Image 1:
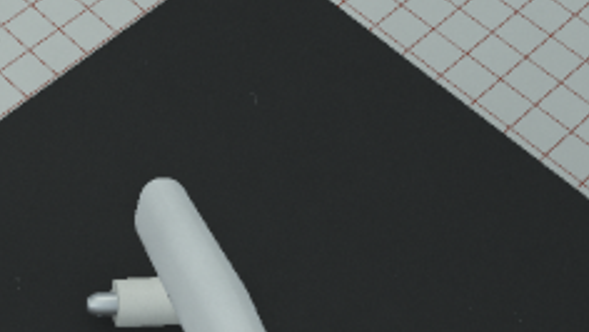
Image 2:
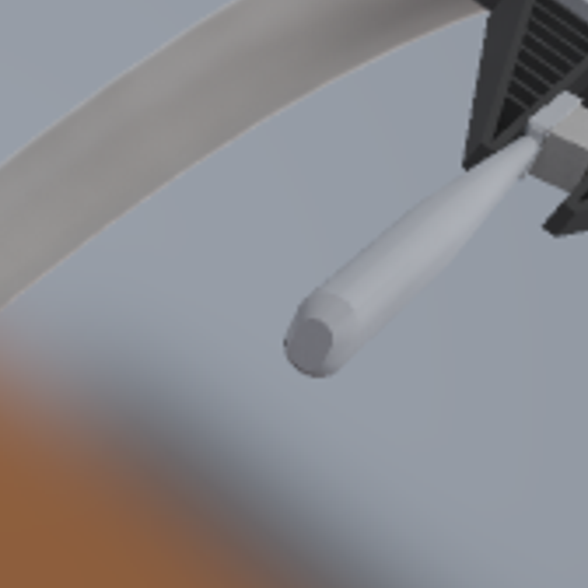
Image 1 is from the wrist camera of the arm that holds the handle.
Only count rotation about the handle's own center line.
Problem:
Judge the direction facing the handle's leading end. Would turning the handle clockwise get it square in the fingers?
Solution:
Yes

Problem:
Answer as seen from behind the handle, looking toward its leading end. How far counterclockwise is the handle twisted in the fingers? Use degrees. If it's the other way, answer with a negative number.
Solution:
-11
